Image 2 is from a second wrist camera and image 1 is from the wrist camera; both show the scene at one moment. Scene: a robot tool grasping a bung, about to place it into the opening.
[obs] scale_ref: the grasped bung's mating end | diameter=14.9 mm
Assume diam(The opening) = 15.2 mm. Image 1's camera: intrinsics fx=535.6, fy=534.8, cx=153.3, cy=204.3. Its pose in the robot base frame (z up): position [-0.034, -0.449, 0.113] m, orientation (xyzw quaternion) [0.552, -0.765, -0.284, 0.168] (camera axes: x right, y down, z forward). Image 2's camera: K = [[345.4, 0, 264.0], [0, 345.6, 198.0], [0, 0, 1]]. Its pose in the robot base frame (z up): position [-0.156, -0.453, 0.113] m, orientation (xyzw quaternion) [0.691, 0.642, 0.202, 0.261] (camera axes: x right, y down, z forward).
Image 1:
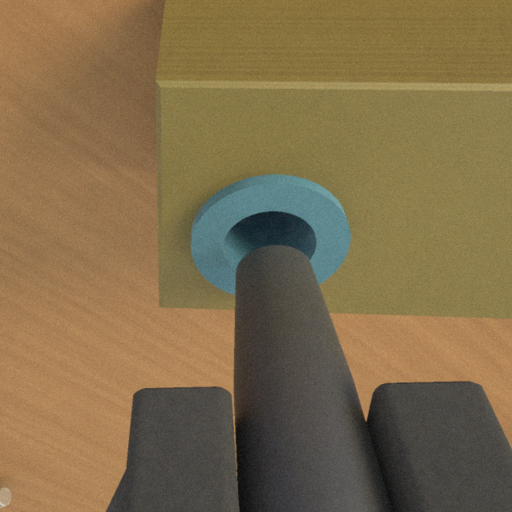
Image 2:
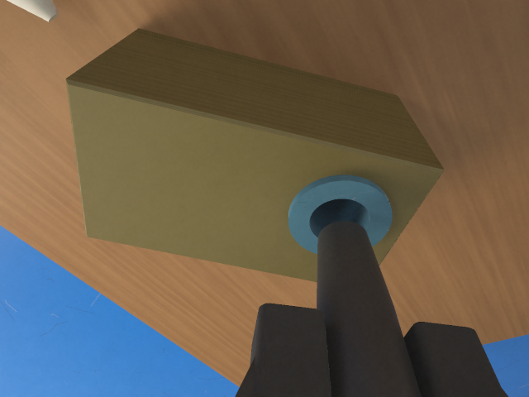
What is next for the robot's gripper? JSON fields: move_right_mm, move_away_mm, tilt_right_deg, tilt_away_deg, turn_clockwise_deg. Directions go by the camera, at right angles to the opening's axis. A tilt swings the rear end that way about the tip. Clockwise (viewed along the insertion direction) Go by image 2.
{"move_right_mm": 0.0, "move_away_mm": 0.0, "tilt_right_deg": 0, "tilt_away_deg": 0, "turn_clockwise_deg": 0}
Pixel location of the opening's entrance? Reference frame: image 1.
(269, 246)
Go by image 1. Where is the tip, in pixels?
(273, 272)
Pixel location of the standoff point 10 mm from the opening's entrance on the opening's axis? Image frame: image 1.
(276, 292)
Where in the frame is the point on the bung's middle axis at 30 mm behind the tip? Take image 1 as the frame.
(305, 464)
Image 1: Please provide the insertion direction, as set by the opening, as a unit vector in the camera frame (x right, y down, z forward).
[0.06, -0.62, 0.78]
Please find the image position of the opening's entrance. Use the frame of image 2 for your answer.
(339, 222)
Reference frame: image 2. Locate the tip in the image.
(342, 238)
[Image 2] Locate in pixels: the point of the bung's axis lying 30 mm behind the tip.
(363, 363)
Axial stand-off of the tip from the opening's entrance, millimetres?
6.0 mm
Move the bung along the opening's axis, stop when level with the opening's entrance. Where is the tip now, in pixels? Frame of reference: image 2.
(339, 222)
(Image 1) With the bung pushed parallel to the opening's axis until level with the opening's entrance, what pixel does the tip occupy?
(269, 246)
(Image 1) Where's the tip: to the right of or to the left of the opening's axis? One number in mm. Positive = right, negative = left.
0.0
